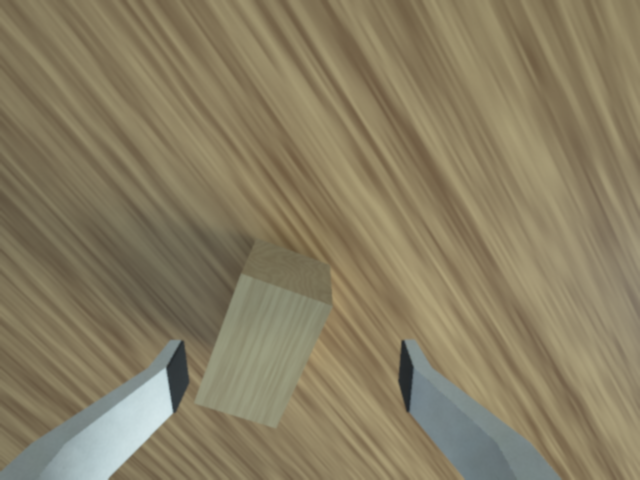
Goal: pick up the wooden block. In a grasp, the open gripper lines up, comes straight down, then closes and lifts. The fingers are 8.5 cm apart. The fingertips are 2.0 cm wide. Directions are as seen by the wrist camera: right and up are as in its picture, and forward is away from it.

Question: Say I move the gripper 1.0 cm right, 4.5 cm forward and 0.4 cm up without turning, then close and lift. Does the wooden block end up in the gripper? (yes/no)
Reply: no

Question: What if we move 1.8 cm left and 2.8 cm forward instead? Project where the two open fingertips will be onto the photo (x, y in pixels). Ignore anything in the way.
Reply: (168, 343) and (349, 342)

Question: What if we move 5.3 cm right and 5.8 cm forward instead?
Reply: (319, 329) and (475, 328)

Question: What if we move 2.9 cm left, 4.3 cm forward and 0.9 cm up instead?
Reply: (157, 318) and (325, 318)

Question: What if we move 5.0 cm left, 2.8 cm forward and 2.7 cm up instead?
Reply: (100, 285) and (281, 284)
